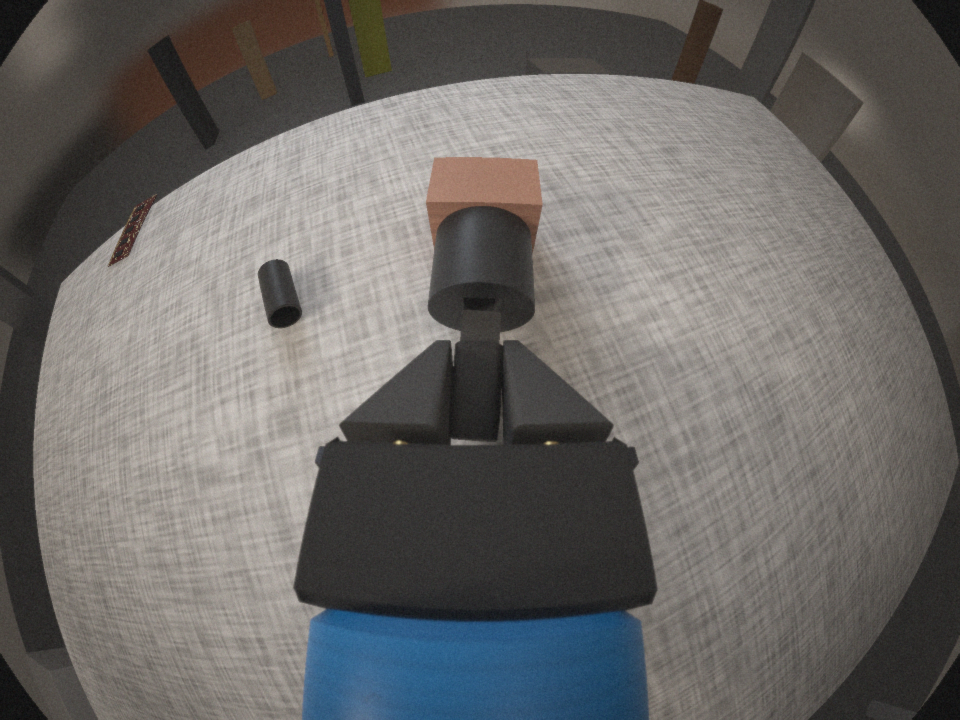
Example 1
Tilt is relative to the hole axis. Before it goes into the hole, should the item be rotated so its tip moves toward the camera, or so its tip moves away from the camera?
It should be rotated so its tip moves away from the camera.
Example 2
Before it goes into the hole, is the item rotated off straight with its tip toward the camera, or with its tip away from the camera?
It's rotated with its tip toward the camera.
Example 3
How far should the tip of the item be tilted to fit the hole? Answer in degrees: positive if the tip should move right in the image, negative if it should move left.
-2°
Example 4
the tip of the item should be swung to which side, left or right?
left
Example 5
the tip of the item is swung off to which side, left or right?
right
